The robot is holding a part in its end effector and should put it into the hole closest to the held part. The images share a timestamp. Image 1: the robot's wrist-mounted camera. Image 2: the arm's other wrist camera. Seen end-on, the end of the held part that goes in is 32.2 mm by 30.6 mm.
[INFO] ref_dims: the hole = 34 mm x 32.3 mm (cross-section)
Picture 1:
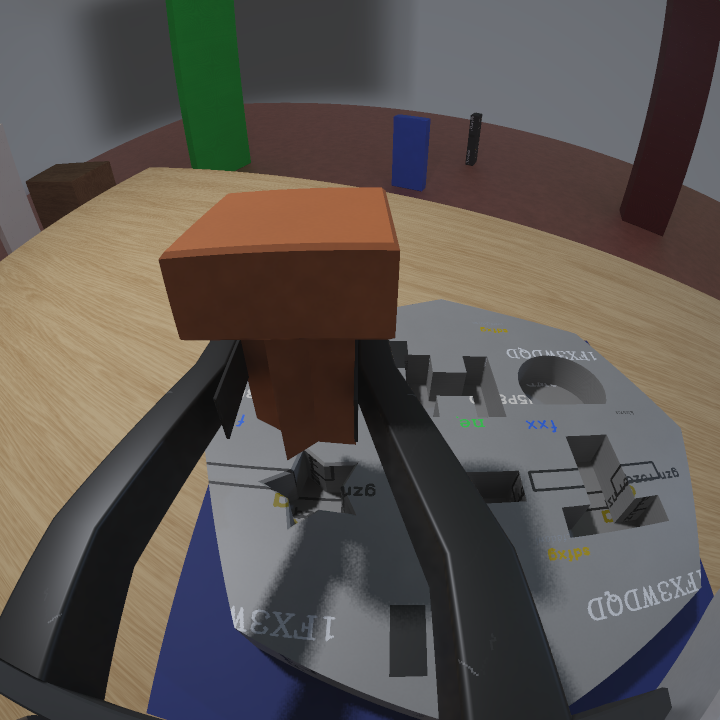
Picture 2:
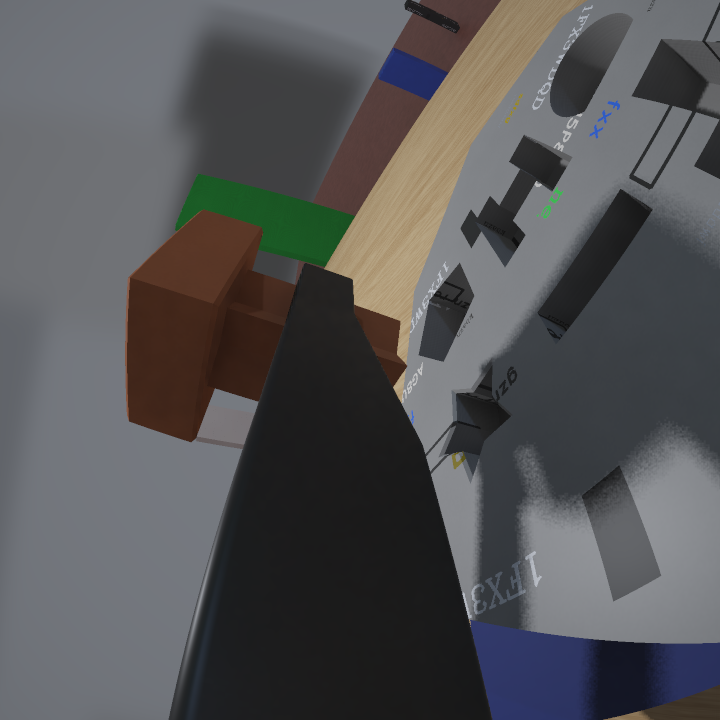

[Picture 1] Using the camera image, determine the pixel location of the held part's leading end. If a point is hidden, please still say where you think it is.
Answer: [310, 419]

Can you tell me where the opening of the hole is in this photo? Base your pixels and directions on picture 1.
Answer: [312, 485]

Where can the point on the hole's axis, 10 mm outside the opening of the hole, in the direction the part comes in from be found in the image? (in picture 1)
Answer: [309, 468]

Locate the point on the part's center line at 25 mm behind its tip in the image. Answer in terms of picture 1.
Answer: [303, 353]

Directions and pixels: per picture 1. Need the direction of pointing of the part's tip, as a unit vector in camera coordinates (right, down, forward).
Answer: [0.00, 0.79, 0.61]

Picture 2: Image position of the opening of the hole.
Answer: [471, 420]

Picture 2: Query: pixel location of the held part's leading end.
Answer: [382, 379]

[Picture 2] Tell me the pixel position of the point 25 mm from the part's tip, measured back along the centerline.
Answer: [295, 352]

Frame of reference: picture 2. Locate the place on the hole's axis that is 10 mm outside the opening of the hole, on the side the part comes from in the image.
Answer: [442, 411]

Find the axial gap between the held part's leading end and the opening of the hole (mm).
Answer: 29.7

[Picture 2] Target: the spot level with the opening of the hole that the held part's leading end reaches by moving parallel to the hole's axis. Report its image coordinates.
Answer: [471, 406]

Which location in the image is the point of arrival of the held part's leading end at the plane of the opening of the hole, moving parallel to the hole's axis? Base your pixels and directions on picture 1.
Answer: [318, 476]

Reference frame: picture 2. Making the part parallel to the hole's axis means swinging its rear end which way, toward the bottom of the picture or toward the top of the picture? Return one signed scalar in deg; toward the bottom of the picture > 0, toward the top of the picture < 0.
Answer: 0

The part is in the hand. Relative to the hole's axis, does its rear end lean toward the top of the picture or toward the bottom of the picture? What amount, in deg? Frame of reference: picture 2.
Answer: 0°

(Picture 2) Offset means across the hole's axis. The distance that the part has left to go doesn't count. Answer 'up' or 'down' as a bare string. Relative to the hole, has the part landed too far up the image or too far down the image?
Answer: up

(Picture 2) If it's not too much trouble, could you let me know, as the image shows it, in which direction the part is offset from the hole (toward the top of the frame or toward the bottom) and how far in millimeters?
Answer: Toward the top of the frame, 3.9 mm

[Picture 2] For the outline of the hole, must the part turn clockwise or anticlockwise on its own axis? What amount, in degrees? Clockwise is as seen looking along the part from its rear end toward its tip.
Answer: 2° clockwise

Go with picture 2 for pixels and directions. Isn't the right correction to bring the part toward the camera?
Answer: Yes

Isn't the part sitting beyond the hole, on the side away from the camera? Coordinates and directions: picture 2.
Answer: Yes

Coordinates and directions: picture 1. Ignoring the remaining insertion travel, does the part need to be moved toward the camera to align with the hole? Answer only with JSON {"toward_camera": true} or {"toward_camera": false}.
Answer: {"toward_camera": true}

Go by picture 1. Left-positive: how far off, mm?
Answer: -2.5 mm

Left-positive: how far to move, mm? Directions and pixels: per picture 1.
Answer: 2.5 mm
